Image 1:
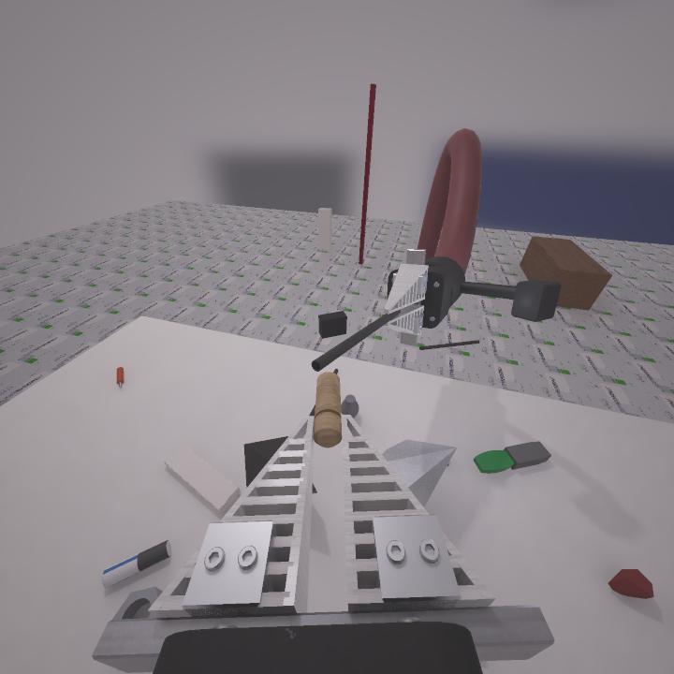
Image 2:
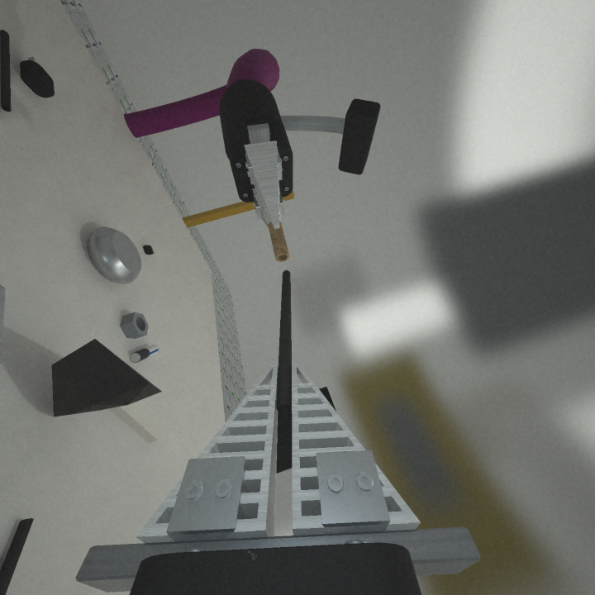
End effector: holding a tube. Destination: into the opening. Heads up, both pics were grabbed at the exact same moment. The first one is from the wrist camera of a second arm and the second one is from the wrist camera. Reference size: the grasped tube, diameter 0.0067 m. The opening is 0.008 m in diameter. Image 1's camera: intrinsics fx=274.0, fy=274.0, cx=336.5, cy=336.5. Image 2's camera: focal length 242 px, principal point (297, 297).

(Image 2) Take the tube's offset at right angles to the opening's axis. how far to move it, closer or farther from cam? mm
closer, 6.8 mm
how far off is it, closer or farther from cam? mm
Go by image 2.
farther, 6.8 mm
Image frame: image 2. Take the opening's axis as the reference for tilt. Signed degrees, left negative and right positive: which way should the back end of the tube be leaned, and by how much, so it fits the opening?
+7°
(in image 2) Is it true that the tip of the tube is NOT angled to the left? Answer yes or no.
yes
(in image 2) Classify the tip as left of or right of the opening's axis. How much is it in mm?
0.0 mm
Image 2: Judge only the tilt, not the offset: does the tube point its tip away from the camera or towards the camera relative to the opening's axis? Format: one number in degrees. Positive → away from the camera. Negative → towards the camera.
34
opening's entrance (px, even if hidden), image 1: (328, 380)
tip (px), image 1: (316, 366)
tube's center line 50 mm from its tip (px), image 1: (359, 336)
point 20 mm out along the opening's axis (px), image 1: (328, 357)
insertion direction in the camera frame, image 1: [0.02, 0.54, -0.84]
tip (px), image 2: (286, 273)
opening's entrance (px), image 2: (282, 257)
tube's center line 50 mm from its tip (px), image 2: (285, 309)
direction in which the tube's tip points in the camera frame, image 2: [-0.03, -0.55, 0.84]
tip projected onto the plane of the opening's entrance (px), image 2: (283, 262)
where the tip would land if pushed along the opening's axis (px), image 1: (315, 380)
